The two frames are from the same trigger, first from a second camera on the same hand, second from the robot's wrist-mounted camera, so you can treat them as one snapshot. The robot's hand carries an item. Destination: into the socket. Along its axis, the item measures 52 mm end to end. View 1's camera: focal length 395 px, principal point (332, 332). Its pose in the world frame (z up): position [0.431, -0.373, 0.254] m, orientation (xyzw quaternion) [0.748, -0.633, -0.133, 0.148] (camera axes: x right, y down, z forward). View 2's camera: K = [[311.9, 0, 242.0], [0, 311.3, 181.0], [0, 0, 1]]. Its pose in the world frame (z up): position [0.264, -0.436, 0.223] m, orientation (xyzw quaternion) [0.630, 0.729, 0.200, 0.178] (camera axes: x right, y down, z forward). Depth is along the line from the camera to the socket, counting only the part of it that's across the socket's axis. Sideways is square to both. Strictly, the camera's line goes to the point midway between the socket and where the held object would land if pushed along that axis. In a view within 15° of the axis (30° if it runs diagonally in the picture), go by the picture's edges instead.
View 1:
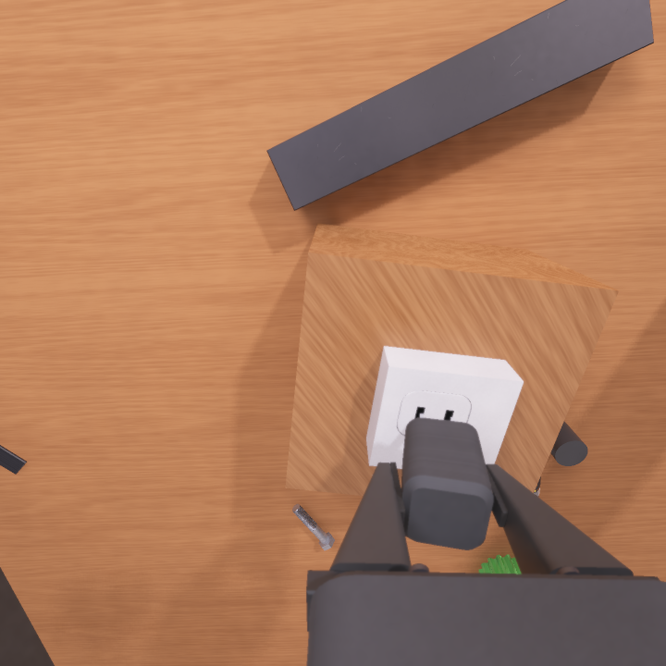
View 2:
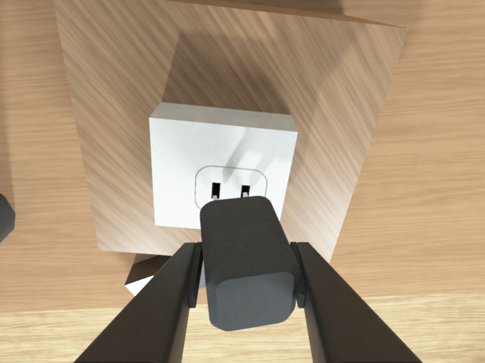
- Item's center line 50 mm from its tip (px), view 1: (444, 514)
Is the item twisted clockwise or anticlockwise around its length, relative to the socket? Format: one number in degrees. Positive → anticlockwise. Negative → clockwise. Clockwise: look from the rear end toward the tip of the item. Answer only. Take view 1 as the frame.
6
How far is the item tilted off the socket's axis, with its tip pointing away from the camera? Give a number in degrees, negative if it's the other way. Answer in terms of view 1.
5
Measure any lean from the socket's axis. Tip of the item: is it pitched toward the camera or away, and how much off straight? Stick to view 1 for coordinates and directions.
Away, 5°
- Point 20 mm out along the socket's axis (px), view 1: (445, 446)
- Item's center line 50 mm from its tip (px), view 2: (253, 297)
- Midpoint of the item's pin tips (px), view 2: (230, 199)
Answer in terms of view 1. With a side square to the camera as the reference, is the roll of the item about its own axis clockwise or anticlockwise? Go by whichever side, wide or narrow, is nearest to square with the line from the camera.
Clockwise
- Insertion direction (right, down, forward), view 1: [0.01, -0.39, 0.92]
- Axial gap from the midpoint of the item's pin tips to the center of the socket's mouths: 4.6 mm
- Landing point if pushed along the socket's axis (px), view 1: (433, 415)
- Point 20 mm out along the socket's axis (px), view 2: (228, 220)
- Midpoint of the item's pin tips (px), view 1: (436, 421)
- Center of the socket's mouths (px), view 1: (433, 416)
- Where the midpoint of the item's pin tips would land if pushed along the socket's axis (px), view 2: (230, 193)
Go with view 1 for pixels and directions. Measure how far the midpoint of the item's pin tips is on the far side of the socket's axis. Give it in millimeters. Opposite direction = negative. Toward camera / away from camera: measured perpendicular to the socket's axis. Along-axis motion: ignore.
-0.7
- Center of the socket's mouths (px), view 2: (230, 192)
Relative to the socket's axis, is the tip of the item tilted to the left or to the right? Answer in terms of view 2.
Left
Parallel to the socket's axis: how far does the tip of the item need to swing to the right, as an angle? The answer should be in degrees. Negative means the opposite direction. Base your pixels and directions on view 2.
10
